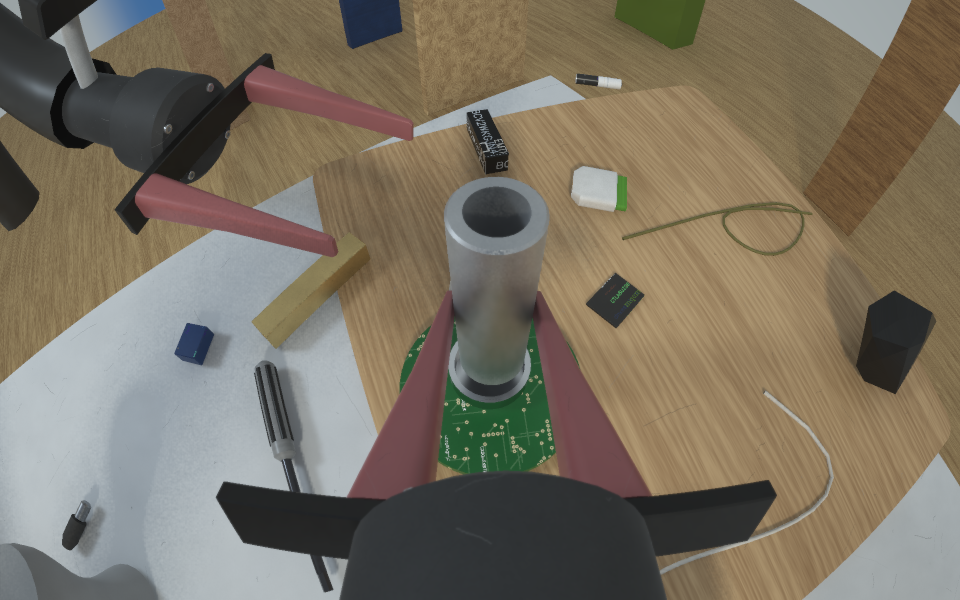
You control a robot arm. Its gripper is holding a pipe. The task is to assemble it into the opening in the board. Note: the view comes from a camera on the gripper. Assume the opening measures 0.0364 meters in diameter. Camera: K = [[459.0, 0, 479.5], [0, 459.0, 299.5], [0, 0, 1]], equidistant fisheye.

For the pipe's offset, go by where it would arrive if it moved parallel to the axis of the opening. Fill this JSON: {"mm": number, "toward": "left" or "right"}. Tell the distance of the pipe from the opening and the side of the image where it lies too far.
{"mm": 1.1, "toward": "right"}

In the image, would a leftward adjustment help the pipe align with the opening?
Yes

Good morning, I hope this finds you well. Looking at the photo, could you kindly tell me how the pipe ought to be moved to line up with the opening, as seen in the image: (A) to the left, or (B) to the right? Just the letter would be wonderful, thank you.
A
